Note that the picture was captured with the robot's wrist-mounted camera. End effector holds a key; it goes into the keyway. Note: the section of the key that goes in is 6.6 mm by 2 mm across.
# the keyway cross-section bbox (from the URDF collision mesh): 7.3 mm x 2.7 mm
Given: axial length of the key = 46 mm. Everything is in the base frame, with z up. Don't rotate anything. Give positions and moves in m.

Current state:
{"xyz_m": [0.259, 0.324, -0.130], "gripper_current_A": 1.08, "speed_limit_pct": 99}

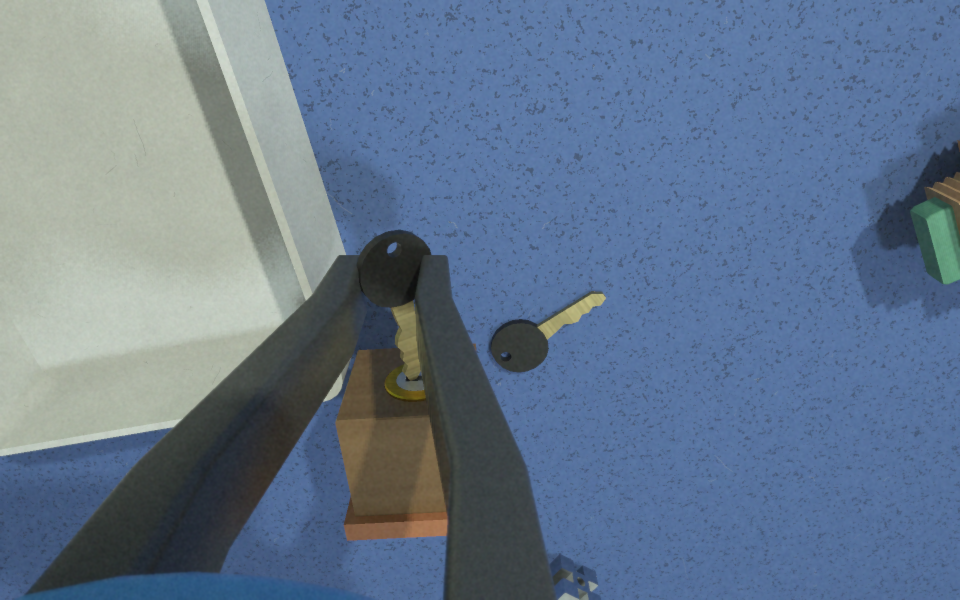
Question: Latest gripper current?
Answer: 1.08 A
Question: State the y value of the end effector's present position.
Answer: 0.324 m
